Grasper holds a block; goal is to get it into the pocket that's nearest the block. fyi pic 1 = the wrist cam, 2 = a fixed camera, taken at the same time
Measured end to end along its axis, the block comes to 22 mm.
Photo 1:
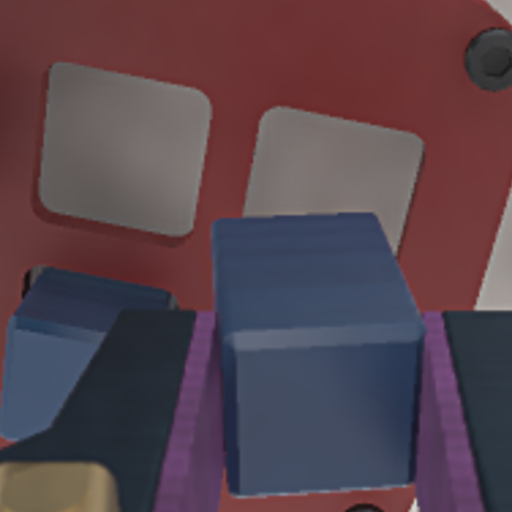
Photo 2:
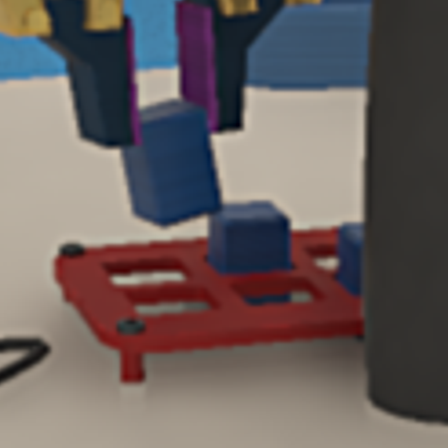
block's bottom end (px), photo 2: (179, 215)
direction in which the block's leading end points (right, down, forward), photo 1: [-0.10, -0.50, 0.86]
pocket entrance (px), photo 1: (329, 200)
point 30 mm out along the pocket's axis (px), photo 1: (327, 320)
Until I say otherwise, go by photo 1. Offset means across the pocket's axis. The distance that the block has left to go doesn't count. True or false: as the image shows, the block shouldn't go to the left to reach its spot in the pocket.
True
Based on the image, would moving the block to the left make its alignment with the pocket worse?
Yes
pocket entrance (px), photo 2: (172, 300)
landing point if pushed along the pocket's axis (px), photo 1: (299, 223)
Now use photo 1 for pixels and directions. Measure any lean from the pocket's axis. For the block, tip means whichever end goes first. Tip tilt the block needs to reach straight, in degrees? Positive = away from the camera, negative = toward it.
+4°
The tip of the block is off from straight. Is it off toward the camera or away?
toward
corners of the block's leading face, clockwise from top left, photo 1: (220, 223), (366, 217), (361, 342), (225, 350)
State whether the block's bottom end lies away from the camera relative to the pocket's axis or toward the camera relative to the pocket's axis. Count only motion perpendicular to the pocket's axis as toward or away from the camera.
away
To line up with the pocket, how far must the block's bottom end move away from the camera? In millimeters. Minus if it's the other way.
-2.8
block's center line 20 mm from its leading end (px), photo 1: (322, 406)
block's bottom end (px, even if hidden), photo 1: (294, 285)
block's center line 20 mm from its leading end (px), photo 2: (160, 119)
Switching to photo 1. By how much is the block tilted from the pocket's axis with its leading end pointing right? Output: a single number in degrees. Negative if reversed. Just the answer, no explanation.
-8
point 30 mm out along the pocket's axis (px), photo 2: (168, 156)
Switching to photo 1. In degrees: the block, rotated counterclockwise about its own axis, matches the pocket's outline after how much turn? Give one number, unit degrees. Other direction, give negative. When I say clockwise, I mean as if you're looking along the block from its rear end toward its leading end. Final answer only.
-11
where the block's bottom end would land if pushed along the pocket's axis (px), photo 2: (181, 294)
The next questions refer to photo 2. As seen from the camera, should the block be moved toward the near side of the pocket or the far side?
near
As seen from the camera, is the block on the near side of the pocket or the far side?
far
